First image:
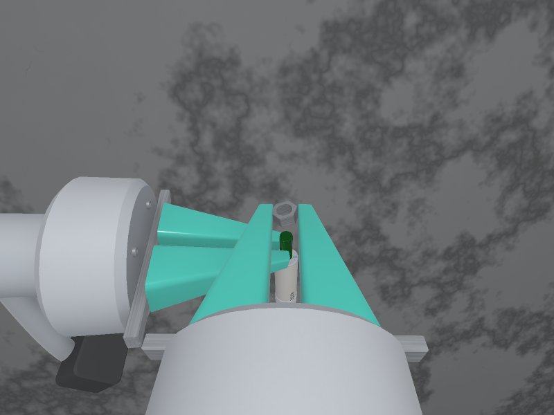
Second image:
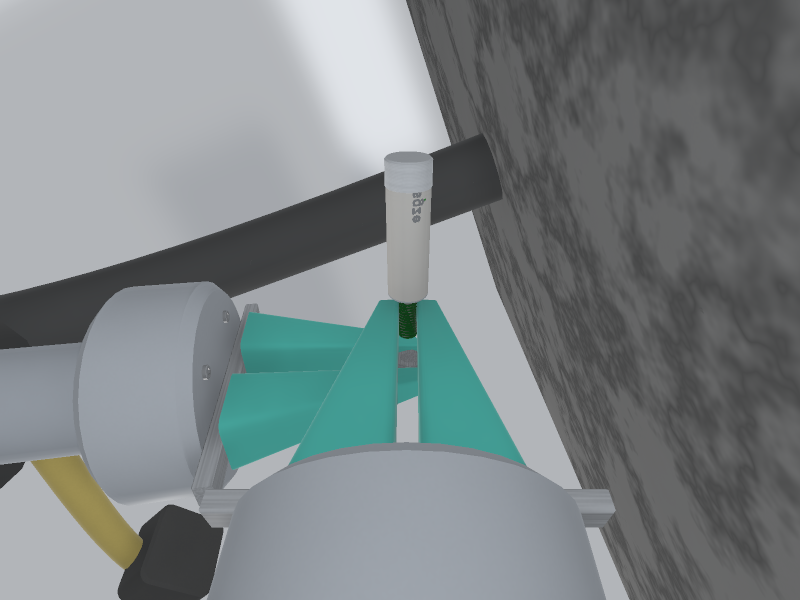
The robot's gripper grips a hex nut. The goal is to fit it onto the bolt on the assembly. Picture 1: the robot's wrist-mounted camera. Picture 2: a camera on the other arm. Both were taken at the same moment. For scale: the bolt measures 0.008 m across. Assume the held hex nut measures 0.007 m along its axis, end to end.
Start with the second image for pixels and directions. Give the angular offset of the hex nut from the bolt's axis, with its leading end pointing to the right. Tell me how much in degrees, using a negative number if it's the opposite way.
-1
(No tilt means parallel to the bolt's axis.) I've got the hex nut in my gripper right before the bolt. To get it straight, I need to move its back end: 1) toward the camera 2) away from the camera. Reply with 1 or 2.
2
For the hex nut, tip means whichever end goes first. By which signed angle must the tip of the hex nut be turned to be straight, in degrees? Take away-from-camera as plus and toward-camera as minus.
-10°
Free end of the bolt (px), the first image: (286, 235)
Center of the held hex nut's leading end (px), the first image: (286, 218)
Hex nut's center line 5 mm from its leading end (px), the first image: (284, 212)
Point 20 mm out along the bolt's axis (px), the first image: (286, 210)
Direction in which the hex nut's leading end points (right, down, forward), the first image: [0.18, 0.72, 0.67]
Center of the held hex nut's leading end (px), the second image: (410, 357)
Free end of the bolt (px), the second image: (407, 333)
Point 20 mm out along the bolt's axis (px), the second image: (407, 370)
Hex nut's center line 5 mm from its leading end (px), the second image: (410, 367)
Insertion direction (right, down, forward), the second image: [0.01, -0.84, -0.54]
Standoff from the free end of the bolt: 12.8 mm
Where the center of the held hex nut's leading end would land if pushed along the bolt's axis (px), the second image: (410, 333)
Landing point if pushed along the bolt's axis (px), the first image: (286, 233)
